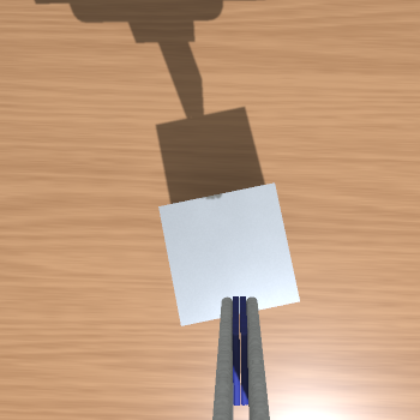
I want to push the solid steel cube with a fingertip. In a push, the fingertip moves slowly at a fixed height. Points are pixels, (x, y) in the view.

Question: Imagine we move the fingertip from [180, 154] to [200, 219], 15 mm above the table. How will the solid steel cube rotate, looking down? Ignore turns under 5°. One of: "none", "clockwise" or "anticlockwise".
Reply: anticlockwise
